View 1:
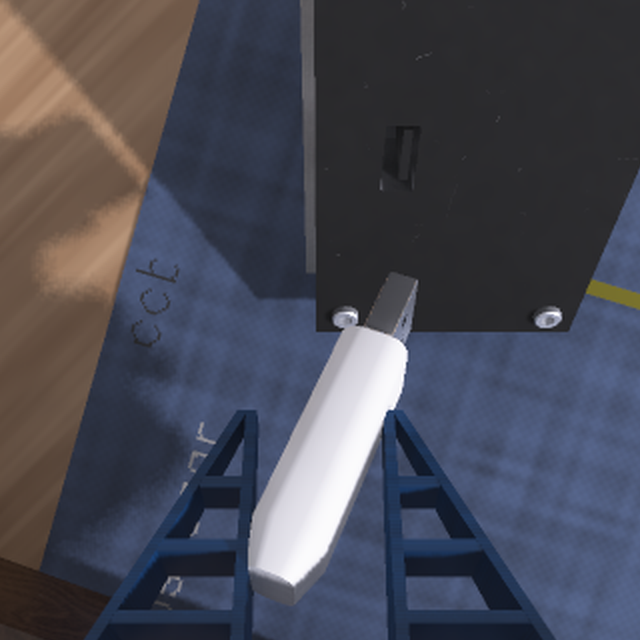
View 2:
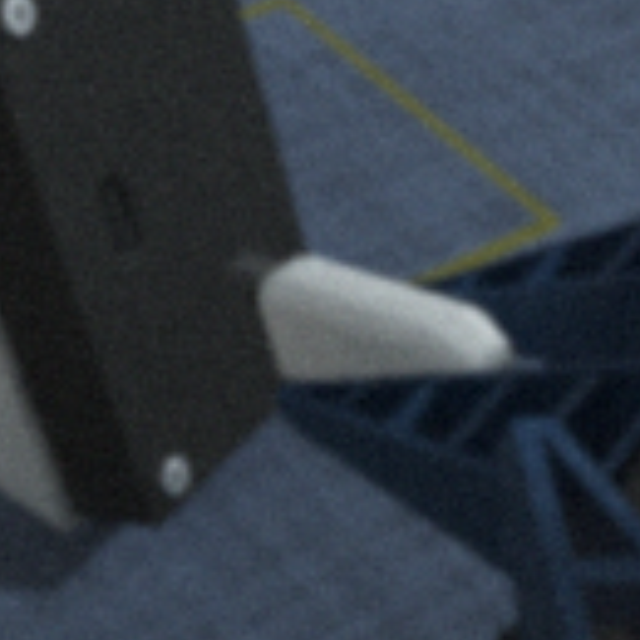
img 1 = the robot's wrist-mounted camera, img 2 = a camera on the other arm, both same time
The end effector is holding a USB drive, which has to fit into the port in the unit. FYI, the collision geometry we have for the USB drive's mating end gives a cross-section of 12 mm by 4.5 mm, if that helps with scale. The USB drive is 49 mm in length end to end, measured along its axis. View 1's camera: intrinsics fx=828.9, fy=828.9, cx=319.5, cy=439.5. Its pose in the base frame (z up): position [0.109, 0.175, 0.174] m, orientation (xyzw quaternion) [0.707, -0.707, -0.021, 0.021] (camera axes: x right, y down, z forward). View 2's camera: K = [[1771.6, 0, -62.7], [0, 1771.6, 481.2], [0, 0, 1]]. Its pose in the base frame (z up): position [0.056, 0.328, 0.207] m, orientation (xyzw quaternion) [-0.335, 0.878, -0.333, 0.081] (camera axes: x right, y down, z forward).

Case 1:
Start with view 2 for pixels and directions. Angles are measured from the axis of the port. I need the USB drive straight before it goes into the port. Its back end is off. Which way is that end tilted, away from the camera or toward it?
Toward the camera.

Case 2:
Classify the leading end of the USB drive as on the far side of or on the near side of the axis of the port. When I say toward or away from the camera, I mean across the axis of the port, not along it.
far side

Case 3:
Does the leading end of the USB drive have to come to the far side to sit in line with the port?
no

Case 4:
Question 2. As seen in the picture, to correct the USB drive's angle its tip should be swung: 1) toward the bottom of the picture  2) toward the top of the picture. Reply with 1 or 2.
1

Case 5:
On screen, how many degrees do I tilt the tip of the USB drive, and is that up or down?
9.7°, down
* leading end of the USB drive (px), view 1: (400, 300)
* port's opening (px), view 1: (400, 159)
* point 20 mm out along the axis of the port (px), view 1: (406, 262)
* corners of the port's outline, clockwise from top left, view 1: (386, 125), (421, 125), (412, 191), (380, 191)
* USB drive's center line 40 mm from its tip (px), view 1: (299, 522)
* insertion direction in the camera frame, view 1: [0.00, -0.87, 0.49]
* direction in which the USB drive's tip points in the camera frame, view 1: [0.37, -0.80, 0.47]
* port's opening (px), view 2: (121, 219)
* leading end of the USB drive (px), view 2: (247, 299)
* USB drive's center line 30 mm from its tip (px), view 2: (386, 350)
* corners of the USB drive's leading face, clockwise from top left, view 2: (221, 266), (249, 251), (273, 330), (246, 345)
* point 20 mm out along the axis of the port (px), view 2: (240, 219)
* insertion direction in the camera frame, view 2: [-0.69, -0.11, 0.72]
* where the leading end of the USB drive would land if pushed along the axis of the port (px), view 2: (148, 295)
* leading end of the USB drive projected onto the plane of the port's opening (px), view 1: (395, 217)
